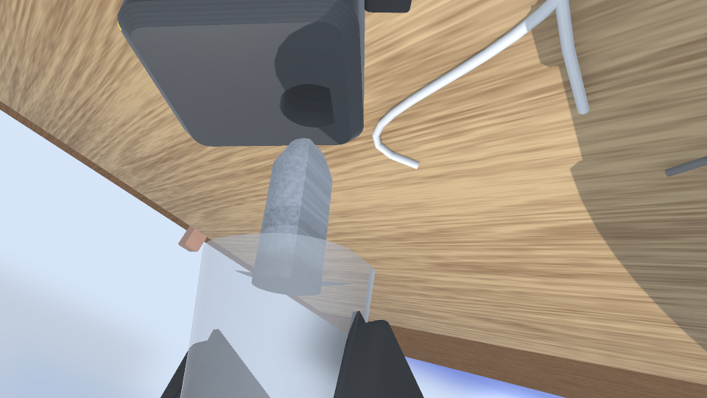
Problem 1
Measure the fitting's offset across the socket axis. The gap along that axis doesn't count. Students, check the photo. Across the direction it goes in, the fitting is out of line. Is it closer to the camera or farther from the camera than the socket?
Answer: Closer
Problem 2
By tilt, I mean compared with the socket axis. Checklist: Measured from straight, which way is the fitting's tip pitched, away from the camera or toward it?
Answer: The tip is pitched 3° toward the camera.
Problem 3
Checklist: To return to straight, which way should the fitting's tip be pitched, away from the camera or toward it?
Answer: The tip should be pitched 3° away from the camera.
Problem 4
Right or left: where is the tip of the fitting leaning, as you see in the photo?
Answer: right
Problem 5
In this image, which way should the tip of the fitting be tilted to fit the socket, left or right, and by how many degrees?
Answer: Left, 3 degrees
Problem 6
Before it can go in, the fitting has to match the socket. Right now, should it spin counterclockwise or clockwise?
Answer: clockwise
